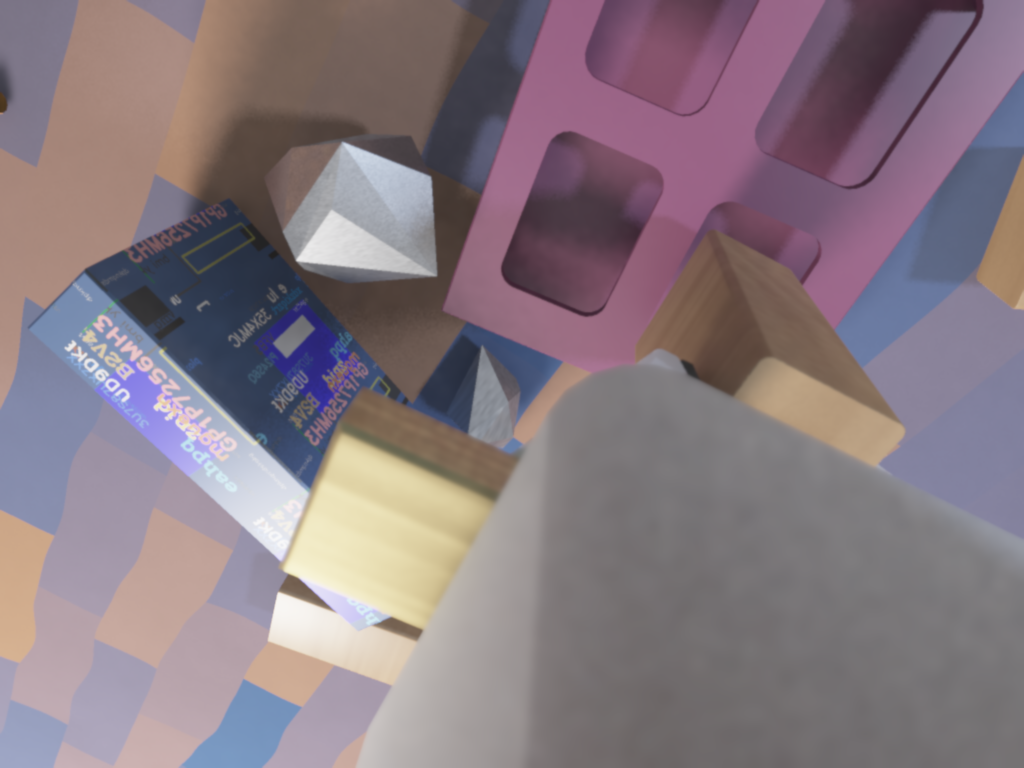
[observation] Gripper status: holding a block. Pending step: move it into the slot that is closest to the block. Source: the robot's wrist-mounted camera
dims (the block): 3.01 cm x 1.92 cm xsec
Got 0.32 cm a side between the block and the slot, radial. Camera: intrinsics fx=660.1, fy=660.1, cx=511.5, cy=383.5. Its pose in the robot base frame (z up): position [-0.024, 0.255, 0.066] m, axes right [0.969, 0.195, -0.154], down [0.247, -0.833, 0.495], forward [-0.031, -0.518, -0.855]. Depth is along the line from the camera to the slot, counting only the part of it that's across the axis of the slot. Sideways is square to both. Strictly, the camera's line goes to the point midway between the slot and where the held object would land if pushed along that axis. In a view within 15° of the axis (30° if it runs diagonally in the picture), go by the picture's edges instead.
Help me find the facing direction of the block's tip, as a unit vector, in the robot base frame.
[0.02, -0.06, -1.00]
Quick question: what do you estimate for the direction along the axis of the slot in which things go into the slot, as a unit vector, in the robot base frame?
[0.00, 0.00, -1.00]
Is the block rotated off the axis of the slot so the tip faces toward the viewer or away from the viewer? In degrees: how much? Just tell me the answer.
away, 4 degrees
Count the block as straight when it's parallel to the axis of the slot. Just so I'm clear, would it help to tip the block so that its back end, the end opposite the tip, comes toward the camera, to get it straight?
No
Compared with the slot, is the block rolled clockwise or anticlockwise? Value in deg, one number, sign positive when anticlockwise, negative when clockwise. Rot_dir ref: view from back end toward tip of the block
-4
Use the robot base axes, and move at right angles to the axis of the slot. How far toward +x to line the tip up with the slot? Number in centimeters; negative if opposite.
0.50
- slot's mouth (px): [728, 294]
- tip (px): [709, 312]
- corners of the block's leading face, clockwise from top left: [710, 226], [795, 271], [709, 389], [632, 349]
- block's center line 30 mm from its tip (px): [727, 374]
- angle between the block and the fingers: 5 degrees
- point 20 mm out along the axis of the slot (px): [741, 333]
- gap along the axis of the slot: 1.06 cm
